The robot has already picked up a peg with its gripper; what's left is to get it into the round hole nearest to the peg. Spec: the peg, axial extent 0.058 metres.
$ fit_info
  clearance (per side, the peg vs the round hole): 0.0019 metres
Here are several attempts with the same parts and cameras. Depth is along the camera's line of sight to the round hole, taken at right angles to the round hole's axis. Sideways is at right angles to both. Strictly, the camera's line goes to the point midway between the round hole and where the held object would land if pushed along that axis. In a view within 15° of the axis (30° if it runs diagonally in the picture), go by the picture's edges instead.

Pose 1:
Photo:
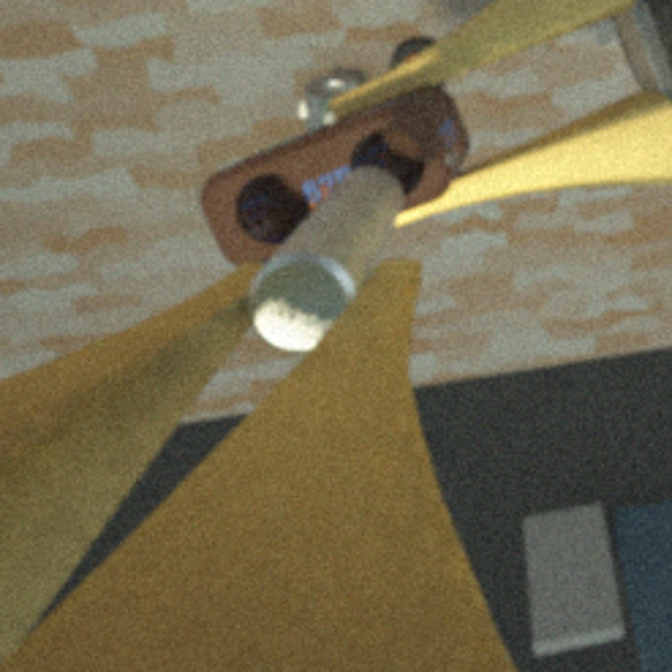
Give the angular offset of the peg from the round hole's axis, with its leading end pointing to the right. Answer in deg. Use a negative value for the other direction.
-5
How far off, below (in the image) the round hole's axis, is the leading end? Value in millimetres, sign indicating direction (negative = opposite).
3.0
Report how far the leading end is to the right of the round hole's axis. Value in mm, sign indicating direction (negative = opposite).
0.7

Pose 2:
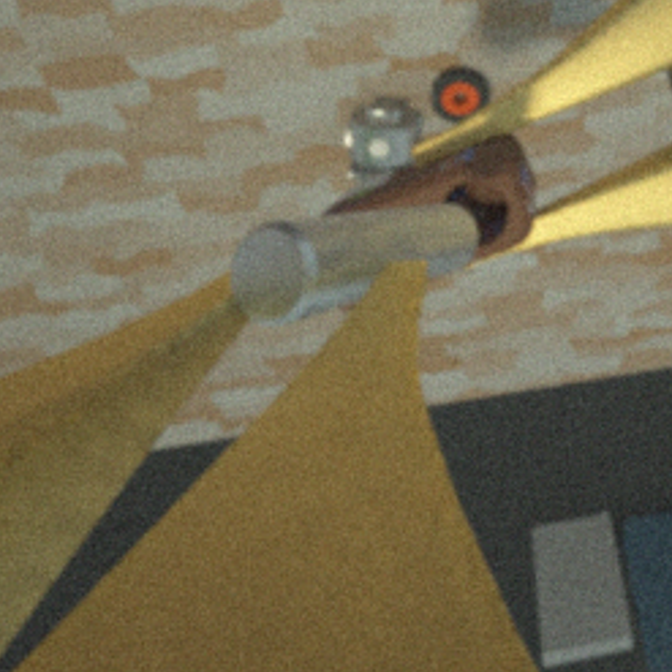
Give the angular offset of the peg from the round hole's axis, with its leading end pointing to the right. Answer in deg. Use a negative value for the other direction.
22
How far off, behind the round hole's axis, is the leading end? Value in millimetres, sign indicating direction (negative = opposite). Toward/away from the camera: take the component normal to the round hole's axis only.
-2.9
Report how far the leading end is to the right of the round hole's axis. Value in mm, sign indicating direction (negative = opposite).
-3.8

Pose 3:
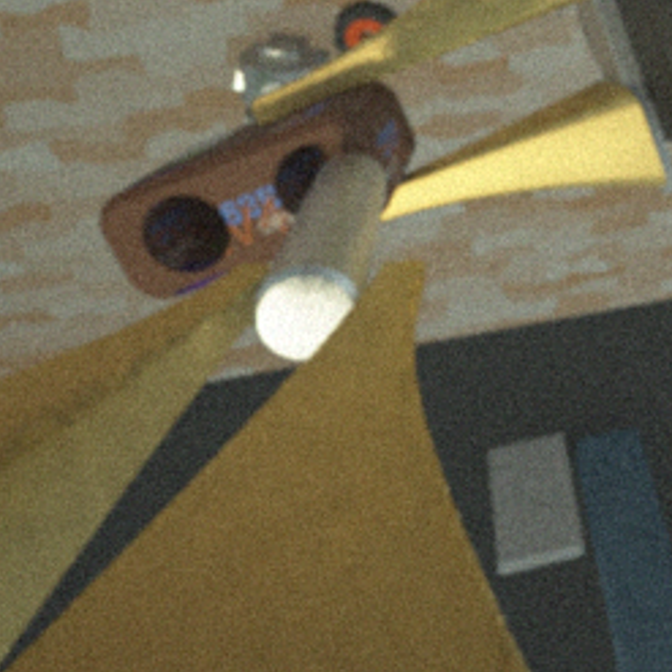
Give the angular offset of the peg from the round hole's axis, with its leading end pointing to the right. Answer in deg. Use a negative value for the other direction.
-6
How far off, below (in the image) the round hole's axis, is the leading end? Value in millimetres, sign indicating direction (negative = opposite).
-0.4
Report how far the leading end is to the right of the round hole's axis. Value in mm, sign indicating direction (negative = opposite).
8.2

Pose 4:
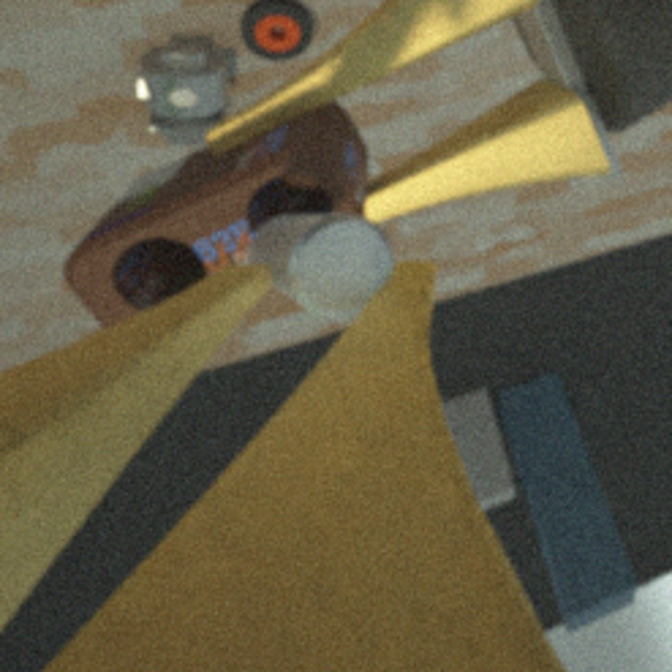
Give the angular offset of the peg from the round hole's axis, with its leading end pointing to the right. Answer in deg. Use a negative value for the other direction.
-8
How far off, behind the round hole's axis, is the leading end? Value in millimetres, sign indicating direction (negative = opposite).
2.9
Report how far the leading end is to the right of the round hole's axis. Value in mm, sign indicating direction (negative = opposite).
1.3

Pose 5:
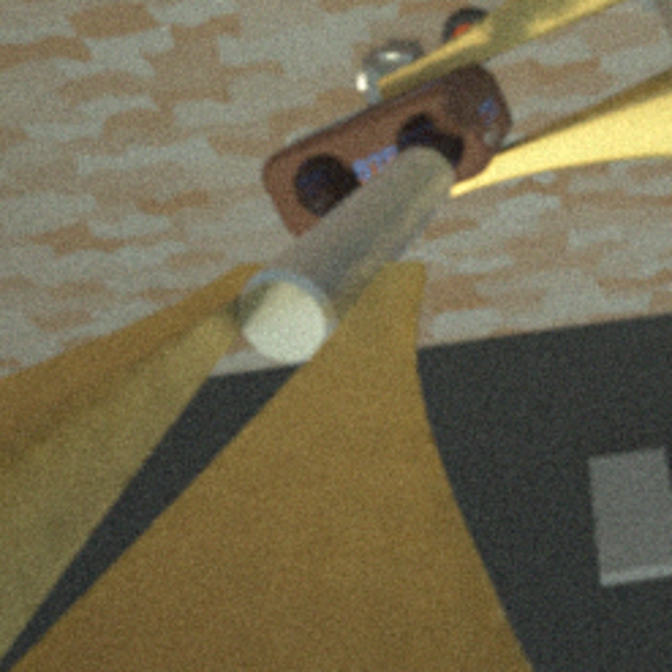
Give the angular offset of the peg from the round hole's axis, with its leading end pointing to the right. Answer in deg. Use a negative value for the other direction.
5
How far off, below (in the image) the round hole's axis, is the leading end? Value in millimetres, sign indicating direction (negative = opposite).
-0.2
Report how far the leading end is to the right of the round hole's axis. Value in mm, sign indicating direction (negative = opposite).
6.0

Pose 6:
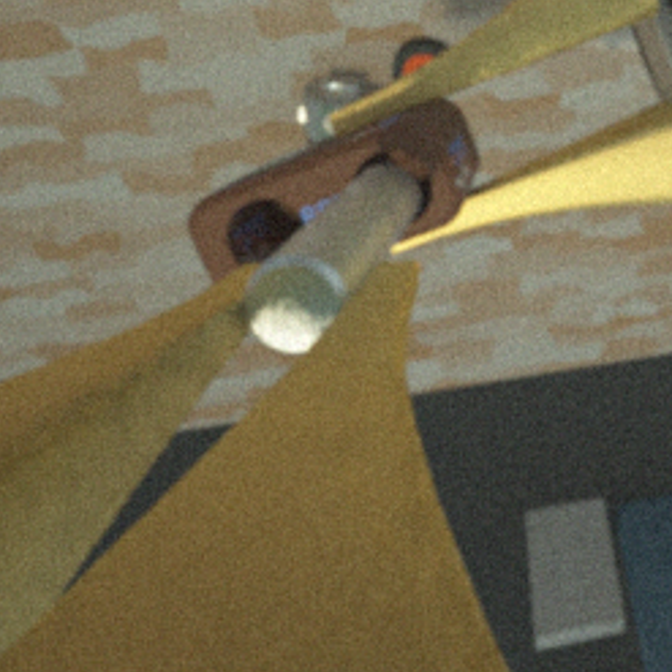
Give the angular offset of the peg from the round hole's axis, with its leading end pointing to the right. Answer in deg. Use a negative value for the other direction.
0
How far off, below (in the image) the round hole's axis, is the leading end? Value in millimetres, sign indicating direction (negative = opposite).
0.0
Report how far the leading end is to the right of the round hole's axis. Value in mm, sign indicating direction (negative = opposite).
0.0

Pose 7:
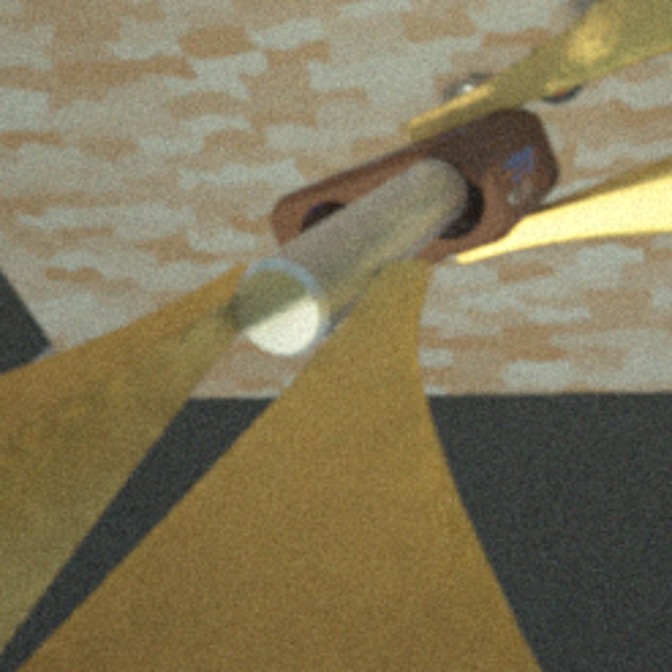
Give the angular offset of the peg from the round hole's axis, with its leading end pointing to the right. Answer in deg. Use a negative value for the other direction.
-1
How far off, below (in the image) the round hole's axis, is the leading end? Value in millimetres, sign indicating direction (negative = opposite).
-3.3
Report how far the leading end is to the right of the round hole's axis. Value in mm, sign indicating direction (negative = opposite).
-0.8

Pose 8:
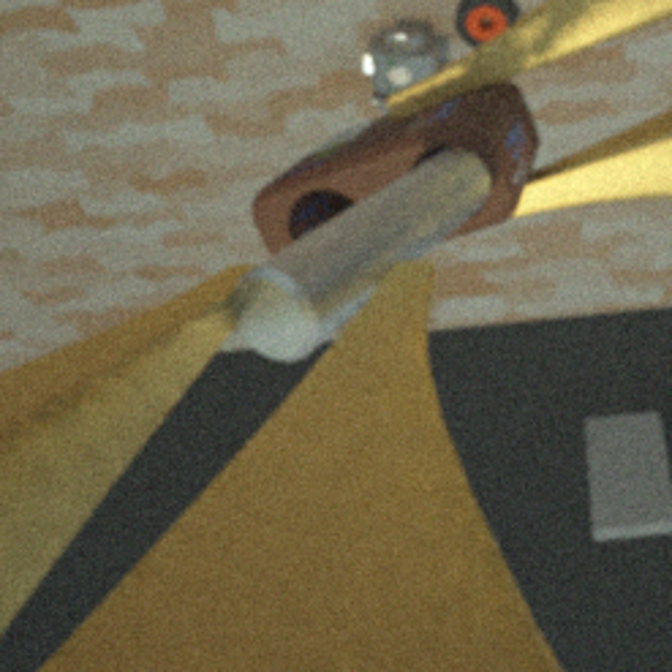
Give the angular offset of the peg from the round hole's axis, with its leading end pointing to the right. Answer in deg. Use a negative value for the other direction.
16
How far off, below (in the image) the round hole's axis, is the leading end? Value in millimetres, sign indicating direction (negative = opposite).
-2.4
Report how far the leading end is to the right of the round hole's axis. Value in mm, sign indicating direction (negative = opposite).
3.8
